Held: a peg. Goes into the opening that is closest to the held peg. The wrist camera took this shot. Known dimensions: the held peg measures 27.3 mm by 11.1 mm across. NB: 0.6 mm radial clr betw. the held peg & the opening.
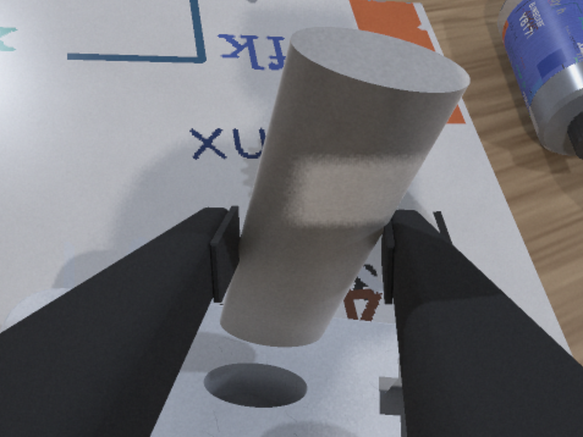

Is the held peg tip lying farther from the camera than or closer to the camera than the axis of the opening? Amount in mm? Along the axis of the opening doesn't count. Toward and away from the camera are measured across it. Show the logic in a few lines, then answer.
Bottom at [272, 326], opening at [256, 384]
Gap along the axis ≈ 18.9 mm
Pushed straight in, it lands at [262, 353]
Its miss has a component of 31.5 px farther from the camera
Scale that way ≈ 3.49 px/mm
Offset = 31.5 / 3.49 = 9.0 mm
So: Farther, 9.0 mm
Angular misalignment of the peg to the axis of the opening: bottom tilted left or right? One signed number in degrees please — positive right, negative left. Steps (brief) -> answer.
Bottom at [272, 326]
50 mm back along its center line: [315, 223]
If it were straight, that would be at [309, 222]
The difference has a component of 5.2 px right
At about 5.03 px/mm, that's 5.2 / 5.03 = 1.0 mm
Its rear end leans asin(1.0 / 50) = 1° that way, so its bottom points left
So: -1
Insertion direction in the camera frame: [-0.26, 0.57, 0.78]
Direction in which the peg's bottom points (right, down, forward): [-0.28, 0.57, 0.77]
